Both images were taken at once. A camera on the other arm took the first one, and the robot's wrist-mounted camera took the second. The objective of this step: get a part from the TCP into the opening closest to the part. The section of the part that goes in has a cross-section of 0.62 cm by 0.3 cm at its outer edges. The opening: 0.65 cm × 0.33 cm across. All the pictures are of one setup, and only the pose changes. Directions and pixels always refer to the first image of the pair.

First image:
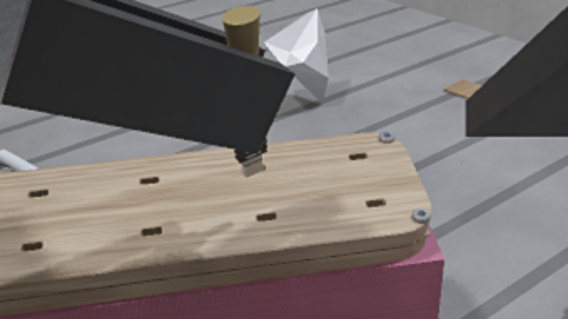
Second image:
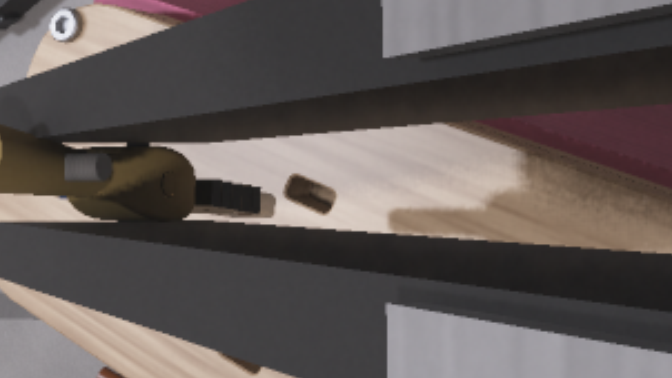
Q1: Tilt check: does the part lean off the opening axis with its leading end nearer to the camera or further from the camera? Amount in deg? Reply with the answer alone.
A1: Further, 5 deg
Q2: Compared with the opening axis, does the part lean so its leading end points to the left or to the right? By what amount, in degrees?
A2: 0 deg
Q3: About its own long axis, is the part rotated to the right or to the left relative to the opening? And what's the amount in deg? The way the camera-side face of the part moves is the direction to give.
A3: Right, 23 deg
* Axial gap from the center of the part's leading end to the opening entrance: 18.3 mm

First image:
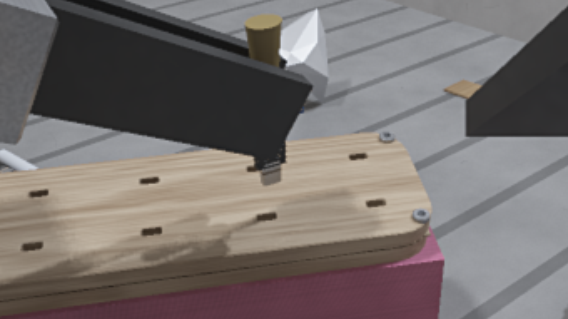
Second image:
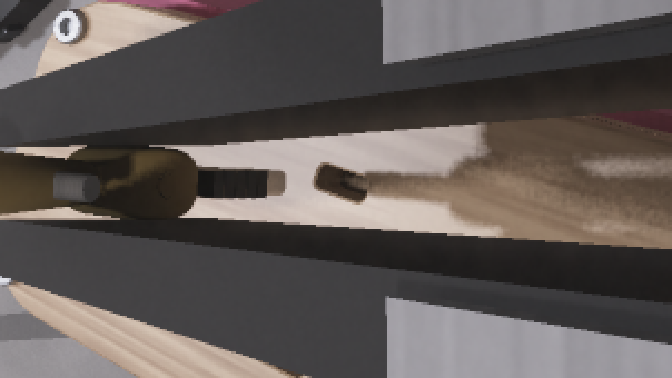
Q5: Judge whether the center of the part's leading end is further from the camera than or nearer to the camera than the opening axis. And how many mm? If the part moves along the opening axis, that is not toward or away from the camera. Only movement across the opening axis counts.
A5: Further, 0.7 mm
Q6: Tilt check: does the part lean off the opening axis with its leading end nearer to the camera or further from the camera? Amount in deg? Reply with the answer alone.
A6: 0 deg
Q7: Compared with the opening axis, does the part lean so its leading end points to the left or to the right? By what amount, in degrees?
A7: 0 deg
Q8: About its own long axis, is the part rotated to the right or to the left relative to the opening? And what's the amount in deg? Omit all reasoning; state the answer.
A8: Right, 15 deg
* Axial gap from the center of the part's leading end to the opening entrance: 13.7 mm

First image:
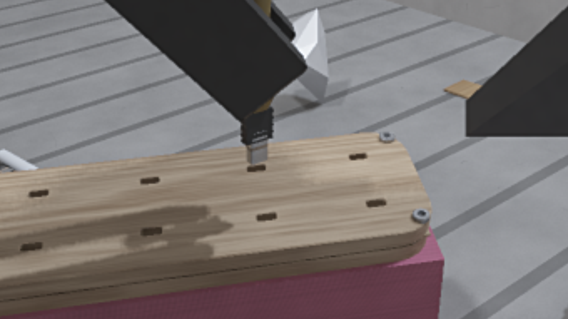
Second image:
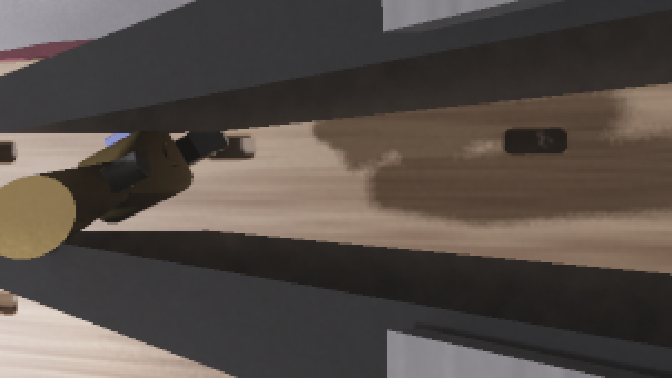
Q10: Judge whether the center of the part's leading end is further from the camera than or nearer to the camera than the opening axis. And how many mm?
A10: Further, 0.4 mm
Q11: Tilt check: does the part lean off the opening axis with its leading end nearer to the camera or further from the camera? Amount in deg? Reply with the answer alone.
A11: Nearer, 9 deg
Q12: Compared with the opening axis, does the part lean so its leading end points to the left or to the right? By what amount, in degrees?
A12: Left, 3 deg
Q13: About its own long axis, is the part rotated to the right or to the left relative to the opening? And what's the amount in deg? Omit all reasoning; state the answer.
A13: Right, 27 deg
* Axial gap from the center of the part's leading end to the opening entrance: 22.3 mm

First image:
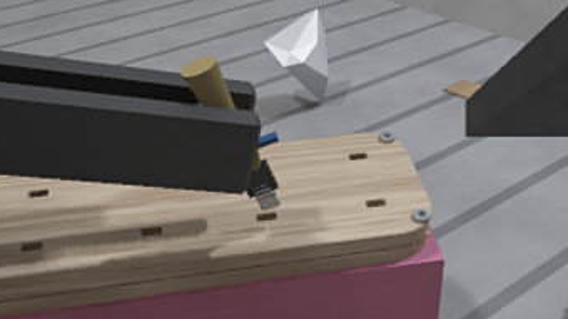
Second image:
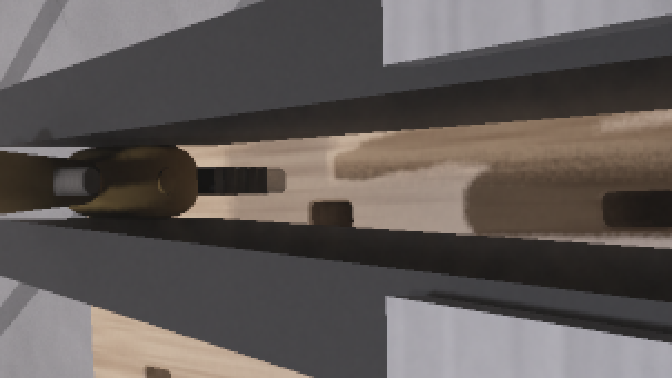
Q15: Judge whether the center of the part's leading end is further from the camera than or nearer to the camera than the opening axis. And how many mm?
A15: Nearer, 4.1 mm
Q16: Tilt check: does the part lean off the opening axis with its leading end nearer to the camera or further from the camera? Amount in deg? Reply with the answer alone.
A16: Further, 2 deg
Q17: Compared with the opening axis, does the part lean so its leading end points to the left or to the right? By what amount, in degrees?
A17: Right, 18 deg
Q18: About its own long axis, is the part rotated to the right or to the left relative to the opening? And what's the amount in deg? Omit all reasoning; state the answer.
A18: Left, 1 deg
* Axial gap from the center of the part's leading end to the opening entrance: 8.4 mm

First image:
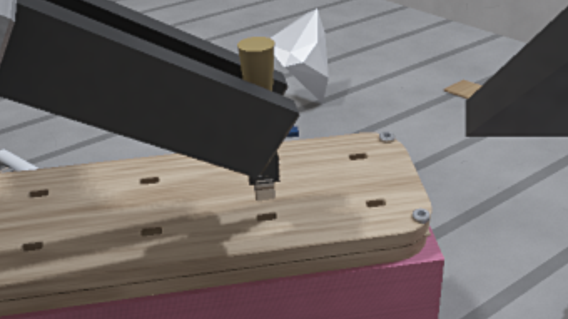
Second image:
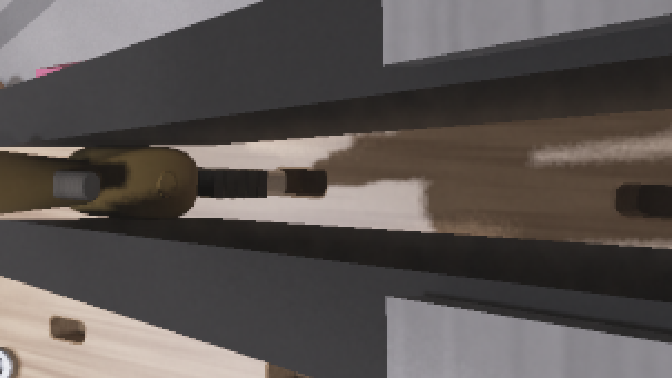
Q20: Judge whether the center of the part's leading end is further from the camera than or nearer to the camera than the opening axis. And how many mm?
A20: Nearer, 0.1 mm
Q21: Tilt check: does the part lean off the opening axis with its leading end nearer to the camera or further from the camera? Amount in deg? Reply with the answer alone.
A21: 0 deg
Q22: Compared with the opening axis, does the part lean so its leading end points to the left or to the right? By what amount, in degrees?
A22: 0 deg
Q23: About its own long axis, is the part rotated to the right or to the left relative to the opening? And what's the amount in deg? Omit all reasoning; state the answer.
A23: 0 deg
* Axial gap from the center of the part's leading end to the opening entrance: 8.2 mm
